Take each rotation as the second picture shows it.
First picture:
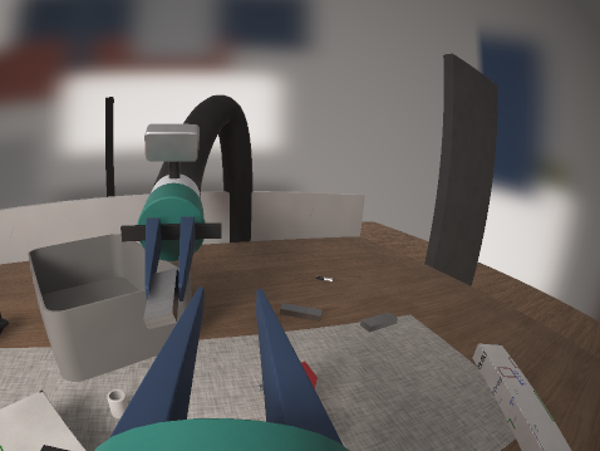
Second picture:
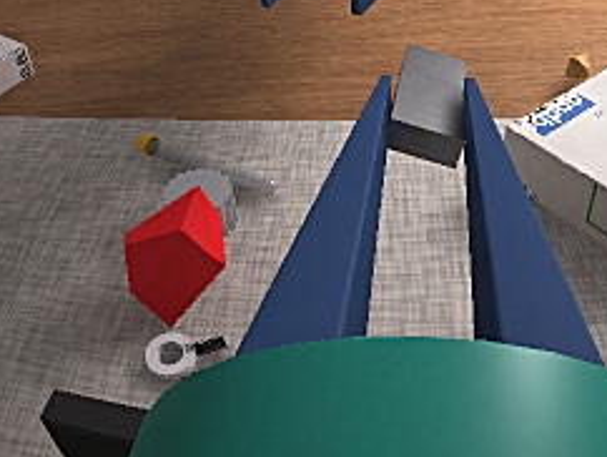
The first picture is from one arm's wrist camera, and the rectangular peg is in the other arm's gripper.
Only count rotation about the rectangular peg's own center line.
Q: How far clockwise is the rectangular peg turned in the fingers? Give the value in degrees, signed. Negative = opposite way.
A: +16

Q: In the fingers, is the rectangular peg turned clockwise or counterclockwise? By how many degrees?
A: Clockwise, 16°
